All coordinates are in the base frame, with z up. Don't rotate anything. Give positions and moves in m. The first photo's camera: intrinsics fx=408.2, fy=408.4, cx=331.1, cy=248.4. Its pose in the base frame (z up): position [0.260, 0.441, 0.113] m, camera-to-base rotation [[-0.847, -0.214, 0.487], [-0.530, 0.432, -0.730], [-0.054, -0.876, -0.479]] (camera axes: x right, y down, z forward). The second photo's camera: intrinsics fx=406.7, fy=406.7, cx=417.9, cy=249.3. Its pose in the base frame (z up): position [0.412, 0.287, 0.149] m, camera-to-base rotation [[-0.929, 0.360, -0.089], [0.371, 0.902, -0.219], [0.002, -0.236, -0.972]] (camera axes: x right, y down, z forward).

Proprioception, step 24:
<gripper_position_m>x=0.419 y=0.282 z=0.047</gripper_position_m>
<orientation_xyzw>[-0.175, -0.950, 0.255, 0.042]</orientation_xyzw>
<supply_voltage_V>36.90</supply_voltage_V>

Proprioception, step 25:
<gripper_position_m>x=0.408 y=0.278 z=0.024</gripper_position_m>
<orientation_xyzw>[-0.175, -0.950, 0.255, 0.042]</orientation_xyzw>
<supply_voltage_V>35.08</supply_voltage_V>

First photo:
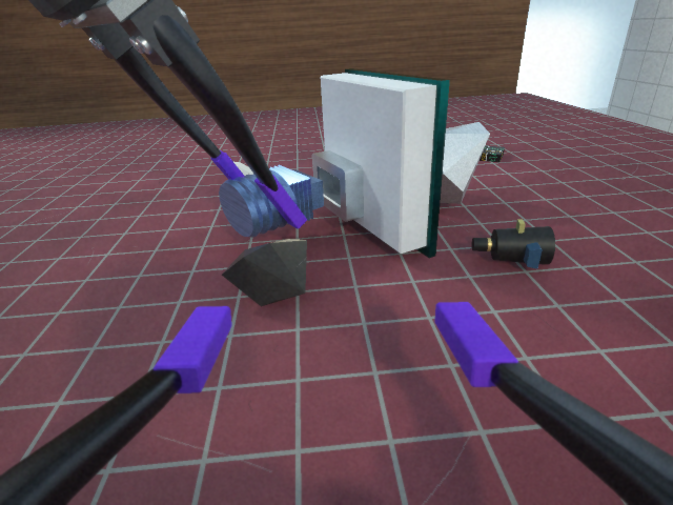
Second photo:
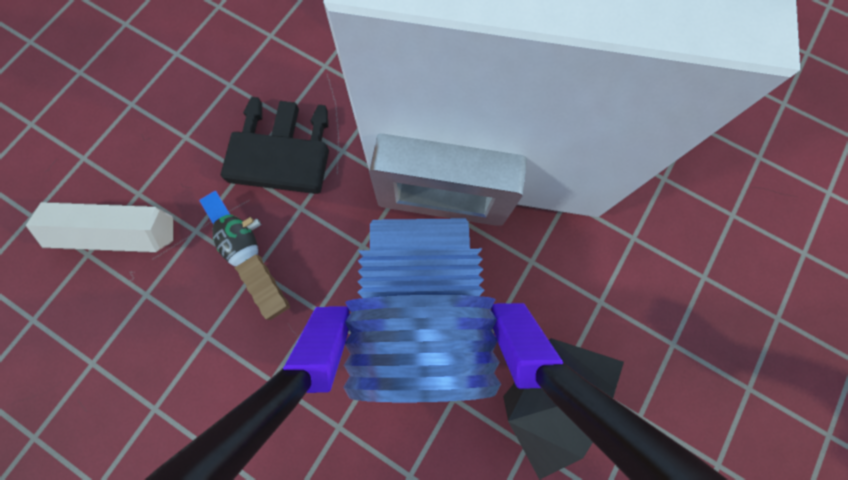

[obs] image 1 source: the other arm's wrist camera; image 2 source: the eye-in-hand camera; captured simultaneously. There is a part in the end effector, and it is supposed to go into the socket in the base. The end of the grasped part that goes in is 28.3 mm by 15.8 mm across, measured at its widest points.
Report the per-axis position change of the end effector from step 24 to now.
x=-0.011 y=-0.004 z=-0.023

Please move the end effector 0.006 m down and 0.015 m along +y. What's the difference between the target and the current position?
x=0.000 y=0.015 z=-0.006
